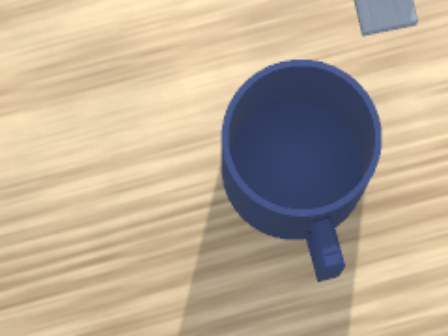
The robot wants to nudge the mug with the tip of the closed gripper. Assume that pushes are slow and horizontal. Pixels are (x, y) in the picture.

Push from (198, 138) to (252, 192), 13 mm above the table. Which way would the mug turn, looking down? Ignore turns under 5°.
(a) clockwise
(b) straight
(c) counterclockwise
c
